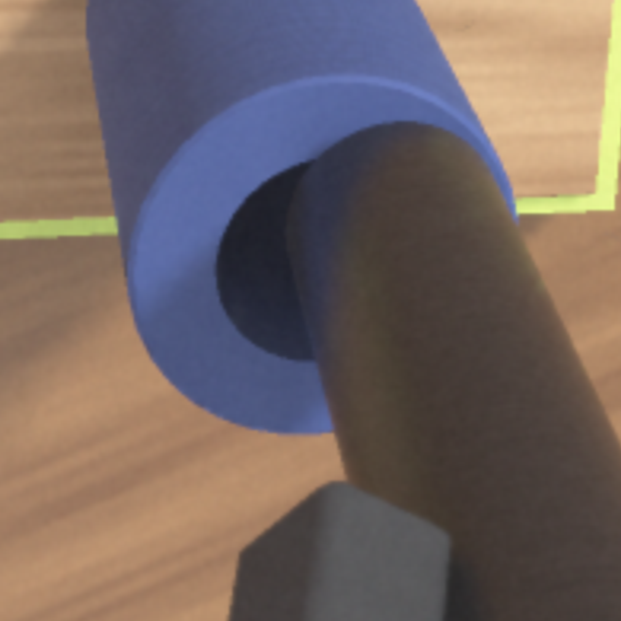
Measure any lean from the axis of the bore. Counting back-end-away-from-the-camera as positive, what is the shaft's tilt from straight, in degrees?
-2 degrees

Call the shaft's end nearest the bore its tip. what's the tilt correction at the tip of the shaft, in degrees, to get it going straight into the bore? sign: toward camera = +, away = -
+2°

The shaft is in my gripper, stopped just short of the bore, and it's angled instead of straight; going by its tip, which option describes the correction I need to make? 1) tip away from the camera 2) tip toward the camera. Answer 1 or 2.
2

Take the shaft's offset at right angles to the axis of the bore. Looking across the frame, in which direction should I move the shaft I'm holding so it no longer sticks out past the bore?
To the left.

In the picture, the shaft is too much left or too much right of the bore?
Too much right

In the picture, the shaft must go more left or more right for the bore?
More left

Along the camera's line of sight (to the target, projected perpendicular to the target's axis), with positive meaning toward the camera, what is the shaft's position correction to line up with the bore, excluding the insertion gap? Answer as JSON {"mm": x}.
{"mm": -2}

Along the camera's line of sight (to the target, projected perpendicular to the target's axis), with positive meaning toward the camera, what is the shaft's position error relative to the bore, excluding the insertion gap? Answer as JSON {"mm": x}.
{"mm": 2}
